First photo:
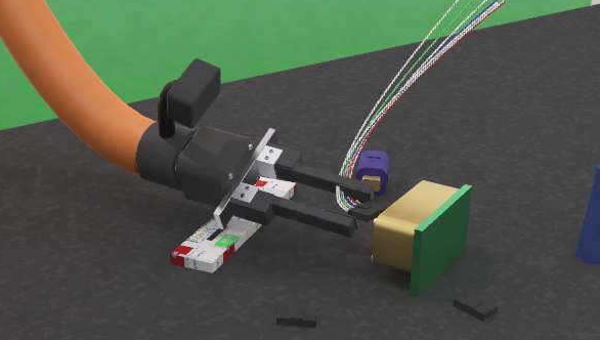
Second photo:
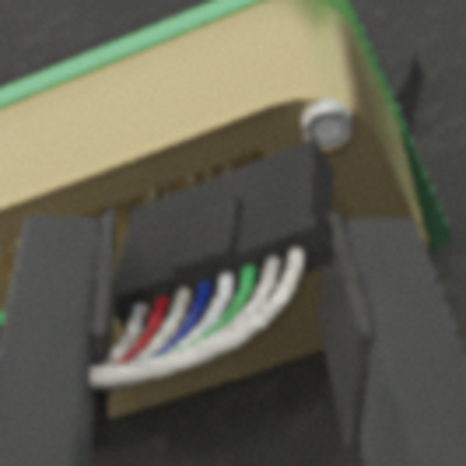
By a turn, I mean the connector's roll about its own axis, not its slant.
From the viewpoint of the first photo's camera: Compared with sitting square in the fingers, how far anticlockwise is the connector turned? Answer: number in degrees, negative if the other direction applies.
-32
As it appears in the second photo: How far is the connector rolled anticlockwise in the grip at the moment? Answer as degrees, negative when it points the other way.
32
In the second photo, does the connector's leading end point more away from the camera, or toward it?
away
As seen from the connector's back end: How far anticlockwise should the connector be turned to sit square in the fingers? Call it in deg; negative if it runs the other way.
-32
